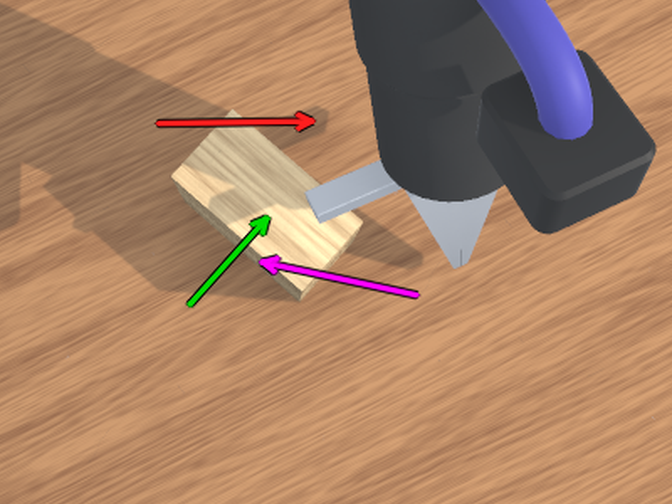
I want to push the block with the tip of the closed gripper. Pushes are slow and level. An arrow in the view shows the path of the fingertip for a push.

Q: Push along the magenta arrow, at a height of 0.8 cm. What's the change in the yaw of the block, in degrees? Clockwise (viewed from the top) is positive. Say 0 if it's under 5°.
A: 25

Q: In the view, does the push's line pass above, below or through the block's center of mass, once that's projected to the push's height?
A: Below it

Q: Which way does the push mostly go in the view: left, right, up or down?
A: left

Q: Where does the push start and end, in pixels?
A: From (416, 295) to (262, 262)
